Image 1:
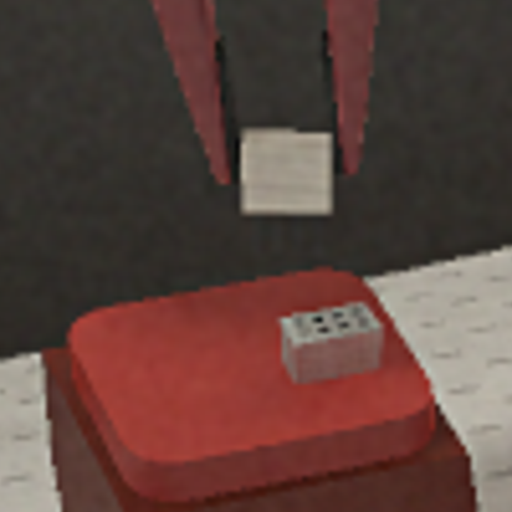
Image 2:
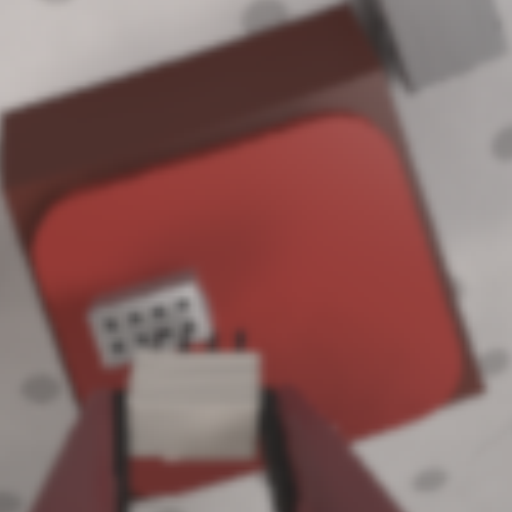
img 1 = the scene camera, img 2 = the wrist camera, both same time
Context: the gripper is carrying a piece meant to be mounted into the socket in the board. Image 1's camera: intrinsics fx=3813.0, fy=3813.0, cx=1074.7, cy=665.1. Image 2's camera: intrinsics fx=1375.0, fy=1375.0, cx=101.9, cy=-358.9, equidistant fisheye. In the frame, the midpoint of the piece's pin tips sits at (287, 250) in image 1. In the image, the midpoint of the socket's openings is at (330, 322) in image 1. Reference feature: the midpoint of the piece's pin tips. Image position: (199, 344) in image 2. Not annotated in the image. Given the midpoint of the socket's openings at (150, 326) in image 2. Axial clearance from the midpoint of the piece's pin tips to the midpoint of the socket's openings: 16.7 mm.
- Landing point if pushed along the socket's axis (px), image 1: (290, 330)
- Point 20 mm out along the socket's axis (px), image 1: (326, 226)
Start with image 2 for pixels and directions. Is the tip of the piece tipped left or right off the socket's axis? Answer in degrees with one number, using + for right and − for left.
1
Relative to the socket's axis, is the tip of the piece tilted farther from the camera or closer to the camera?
Closer
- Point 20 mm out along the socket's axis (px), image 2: (145, 368)
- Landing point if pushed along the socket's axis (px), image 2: (199, 311)
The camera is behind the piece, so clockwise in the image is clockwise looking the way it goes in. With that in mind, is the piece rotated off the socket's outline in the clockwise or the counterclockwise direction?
It's rotated off in the clockwise direction.
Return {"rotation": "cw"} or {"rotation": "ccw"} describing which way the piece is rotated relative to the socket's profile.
{"rotation": "cw"}
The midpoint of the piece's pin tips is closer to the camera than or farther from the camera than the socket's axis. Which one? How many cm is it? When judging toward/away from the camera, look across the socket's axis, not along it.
0.27 cm closer
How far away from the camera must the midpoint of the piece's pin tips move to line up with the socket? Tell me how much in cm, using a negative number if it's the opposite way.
0.27
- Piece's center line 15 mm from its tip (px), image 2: (194, 408)
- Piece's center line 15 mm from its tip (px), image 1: (286, 166)
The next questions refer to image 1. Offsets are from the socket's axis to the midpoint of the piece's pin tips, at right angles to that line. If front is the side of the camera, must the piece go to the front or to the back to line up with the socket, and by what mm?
To the back, 2.2 mm.
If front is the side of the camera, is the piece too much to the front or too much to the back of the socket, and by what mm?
Too much to the front, 2.2 mm.
